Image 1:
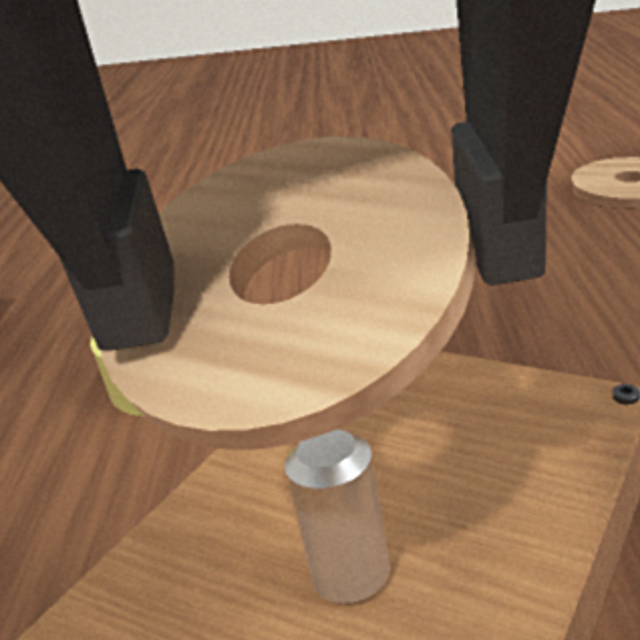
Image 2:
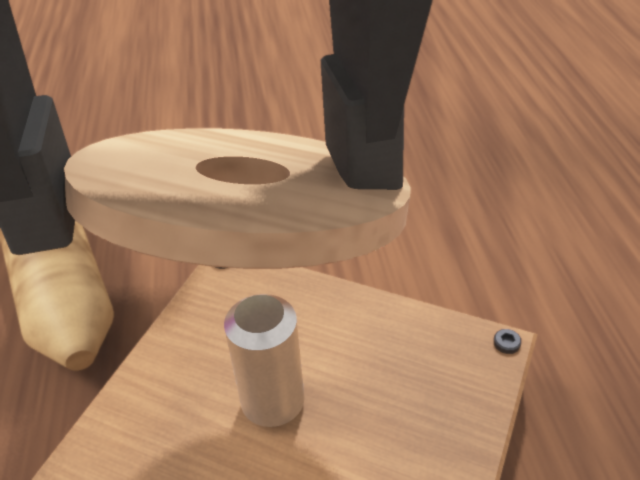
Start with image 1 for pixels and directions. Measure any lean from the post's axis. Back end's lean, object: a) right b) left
b
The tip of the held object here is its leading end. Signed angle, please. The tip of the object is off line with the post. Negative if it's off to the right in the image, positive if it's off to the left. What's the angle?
-13°
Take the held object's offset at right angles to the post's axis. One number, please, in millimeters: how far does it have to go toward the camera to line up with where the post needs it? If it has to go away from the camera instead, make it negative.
+0.8 mm
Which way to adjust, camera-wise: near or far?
Near.
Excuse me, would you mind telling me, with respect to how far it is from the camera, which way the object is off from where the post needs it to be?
Too far from the camera
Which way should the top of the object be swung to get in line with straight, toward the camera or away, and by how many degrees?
Away from the camera, 18°
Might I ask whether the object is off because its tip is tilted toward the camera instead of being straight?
No
